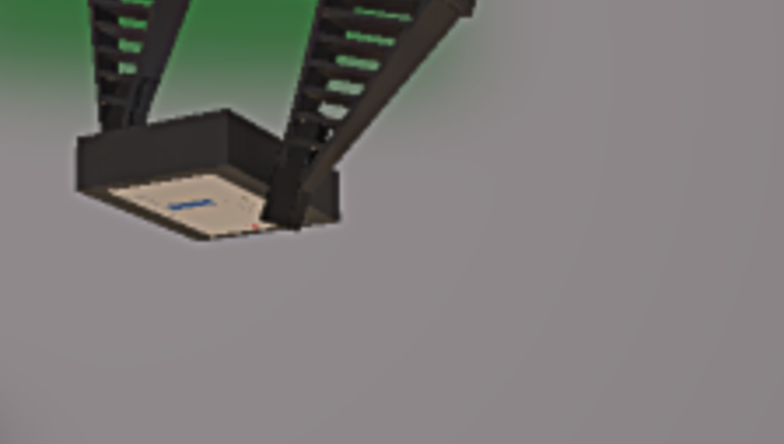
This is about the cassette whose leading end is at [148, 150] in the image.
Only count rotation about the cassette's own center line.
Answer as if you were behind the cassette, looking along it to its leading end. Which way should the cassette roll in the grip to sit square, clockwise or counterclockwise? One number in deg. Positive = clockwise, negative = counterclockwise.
-21
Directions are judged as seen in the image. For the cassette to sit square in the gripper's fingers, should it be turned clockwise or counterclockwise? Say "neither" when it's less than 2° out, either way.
Clockwise
